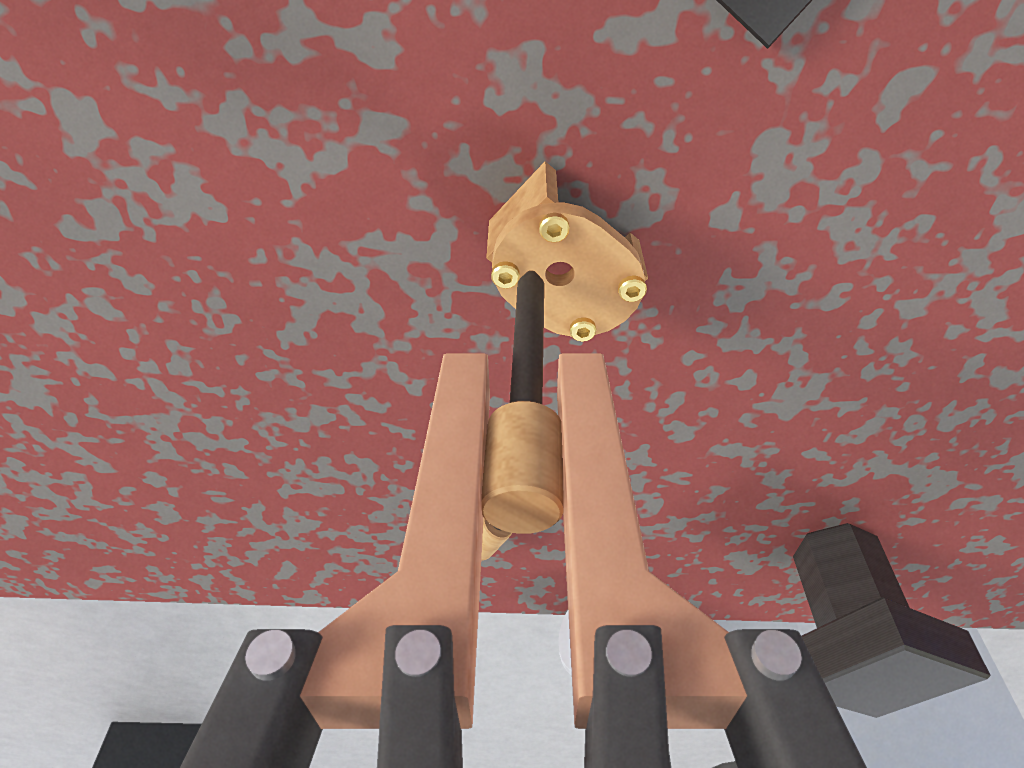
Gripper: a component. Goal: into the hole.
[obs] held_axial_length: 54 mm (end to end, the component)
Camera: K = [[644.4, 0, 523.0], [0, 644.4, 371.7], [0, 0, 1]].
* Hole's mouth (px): (559, 274)
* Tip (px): (531, 275)
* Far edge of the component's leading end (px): (531, 280)
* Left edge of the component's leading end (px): (525, 275)
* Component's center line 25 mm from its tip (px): (527, 364)
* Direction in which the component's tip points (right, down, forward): [0.03, -0.70, 0.71]
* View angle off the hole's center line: 35°
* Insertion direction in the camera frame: [0.00, -0.69, 0.72]
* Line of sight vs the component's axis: 36°
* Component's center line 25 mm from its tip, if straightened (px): (532, 363)
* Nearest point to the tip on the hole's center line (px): (560, 281)
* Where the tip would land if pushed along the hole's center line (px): (531, 268)

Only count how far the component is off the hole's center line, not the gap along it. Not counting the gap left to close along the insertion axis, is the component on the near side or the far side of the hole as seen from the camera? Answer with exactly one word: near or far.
near

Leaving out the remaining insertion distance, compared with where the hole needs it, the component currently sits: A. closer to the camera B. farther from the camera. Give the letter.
A

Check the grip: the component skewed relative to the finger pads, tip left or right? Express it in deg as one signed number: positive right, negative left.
2

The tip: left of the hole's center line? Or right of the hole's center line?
Left

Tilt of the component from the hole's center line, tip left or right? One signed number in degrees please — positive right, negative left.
2

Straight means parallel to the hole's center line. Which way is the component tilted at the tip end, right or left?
Right

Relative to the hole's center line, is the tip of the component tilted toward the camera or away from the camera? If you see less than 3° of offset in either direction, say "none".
none
